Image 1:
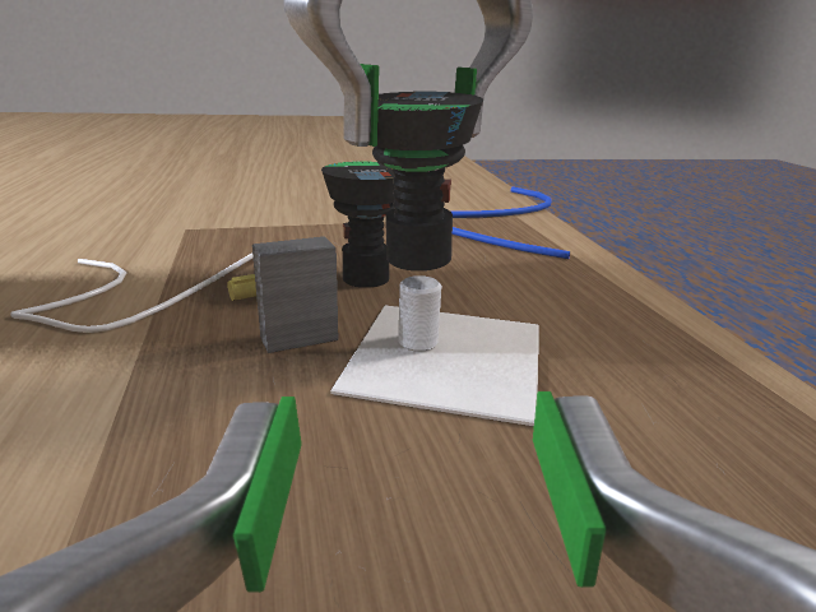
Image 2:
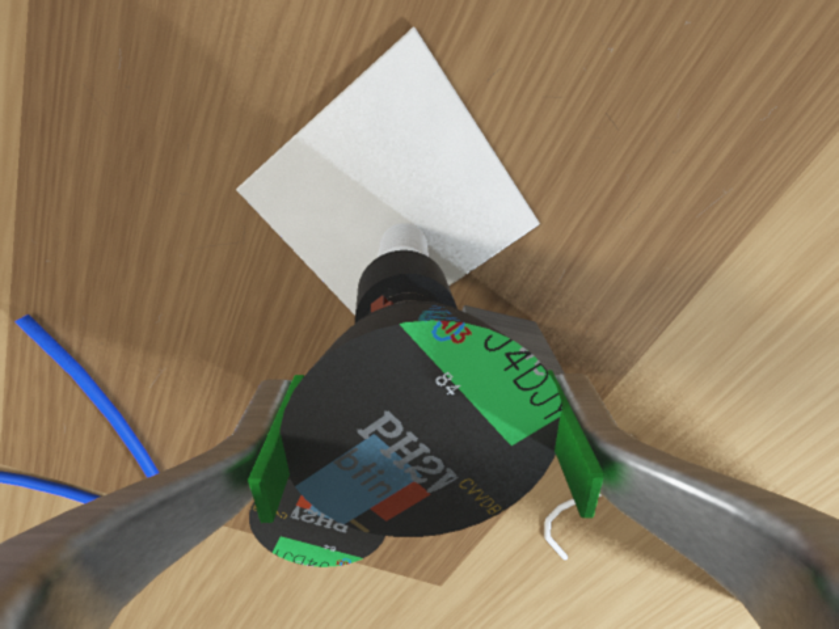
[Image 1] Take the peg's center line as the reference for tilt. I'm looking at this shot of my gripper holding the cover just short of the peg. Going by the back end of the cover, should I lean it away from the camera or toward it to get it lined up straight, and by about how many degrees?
Away from the camera, 3°

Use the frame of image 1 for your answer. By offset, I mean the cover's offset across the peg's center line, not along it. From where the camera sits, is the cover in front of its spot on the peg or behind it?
behind

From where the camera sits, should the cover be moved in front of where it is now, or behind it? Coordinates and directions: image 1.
in front

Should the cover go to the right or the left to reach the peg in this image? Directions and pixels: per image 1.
The right

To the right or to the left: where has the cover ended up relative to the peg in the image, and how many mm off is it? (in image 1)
To the left, 1 mm

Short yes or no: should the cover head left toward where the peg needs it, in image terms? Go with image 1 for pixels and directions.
No

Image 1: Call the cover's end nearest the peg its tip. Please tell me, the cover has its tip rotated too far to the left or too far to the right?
Too far to the right.
